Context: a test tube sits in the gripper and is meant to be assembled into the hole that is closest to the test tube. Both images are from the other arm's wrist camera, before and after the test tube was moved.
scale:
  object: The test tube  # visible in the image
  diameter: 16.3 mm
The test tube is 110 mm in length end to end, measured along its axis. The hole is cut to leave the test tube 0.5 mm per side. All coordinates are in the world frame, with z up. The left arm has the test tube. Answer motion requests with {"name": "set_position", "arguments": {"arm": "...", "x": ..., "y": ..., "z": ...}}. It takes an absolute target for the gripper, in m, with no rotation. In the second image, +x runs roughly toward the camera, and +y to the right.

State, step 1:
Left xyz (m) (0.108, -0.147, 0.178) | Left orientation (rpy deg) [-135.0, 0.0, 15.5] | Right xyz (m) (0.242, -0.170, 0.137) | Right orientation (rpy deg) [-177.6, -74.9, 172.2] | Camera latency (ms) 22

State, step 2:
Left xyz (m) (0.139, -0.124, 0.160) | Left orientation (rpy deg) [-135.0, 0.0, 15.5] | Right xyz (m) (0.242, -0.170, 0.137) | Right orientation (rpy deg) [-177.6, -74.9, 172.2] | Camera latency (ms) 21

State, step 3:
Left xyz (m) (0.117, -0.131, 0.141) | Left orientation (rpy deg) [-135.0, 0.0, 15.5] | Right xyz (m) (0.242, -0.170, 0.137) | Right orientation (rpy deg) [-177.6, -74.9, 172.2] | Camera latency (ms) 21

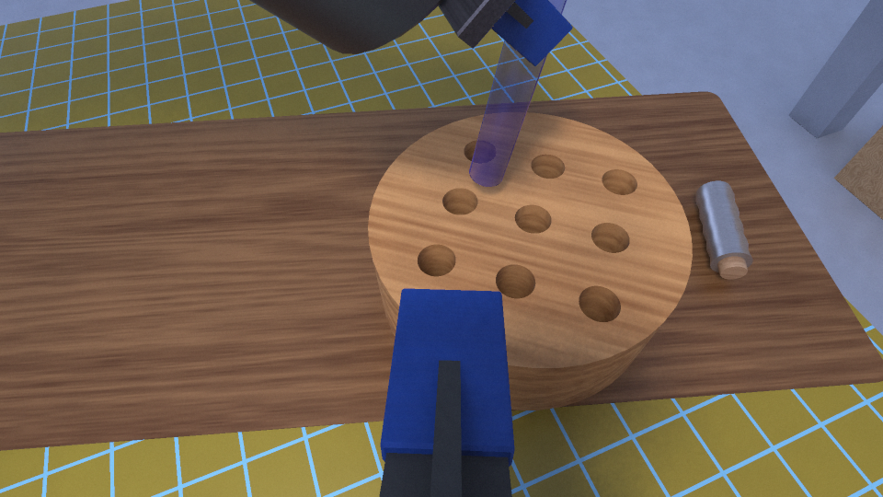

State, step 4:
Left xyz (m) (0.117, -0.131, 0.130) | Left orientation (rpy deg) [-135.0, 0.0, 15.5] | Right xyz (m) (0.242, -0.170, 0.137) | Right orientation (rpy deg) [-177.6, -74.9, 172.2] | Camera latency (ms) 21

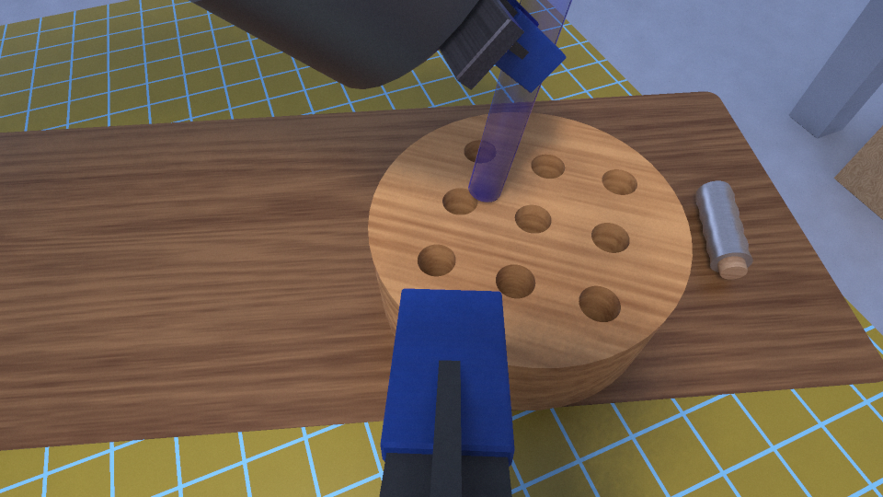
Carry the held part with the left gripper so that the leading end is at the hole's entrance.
{"name": "set_position", "arguments": {"arm": "left", "x": 0.121, "y": -0.143, "z": 0.127}}
